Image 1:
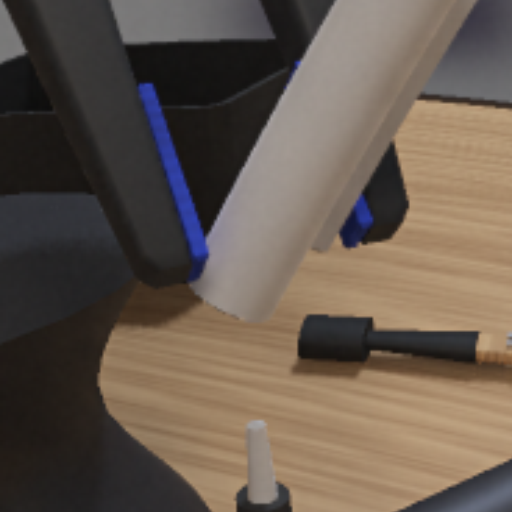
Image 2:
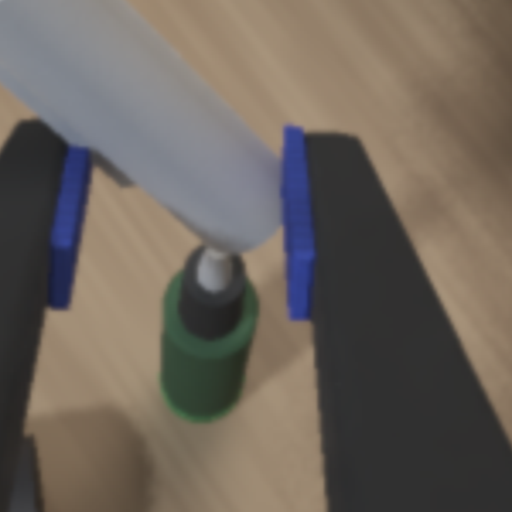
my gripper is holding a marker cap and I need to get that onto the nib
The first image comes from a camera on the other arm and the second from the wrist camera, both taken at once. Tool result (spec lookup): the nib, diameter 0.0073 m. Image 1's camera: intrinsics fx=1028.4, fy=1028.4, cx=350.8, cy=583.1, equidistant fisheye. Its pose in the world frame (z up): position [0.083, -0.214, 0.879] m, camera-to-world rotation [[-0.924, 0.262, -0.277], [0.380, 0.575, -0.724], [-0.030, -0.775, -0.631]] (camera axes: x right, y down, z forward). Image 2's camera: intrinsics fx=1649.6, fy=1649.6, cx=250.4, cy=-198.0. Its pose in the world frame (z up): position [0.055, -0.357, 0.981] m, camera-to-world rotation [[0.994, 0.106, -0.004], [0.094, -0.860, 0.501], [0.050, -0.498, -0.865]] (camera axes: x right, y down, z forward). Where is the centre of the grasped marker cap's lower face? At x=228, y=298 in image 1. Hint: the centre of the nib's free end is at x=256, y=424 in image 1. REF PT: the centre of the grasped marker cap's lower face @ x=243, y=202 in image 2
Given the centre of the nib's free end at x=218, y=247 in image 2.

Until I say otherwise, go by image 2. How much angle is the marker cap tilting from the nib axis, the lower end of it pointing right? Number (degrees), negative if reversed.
29
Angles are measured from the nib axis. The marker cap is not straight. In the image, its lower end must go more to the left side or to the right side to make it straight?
left
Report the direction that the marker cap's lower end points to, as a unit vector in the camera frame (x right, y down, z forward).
[0.44, 0.59, 0.68]
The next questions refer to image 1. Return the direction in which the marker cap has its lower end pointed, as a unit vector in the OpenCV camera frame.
[-0.48, 0.72, 0.49]
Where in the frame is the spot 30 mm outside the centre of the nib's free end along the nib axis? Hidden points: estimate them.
x=234, y=174
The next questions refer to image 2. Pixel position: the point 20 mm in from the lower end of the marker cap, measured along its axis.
x=134, y=98
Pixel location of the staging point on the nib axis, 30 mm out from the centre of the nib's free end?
x=229, y=151
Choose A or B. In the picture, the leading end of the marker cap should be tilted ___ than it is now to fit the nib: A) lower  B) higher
B
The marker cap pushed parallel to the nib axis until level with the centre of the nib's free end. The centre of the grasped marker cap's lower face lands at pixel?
x=236, y=249
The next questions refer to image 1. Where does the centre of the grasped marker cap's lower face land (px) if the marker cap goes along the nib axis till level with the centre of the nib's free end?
x=241, y=428
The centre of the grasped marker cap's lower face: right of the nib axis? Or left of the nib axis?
Left
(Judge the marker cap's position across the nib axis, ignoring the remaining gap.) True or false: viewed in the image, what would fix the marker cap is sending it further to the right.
True
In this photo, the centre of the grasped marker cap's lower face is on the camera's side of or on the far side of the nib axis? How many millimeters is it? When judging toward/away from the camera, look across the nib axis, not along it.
0 mm
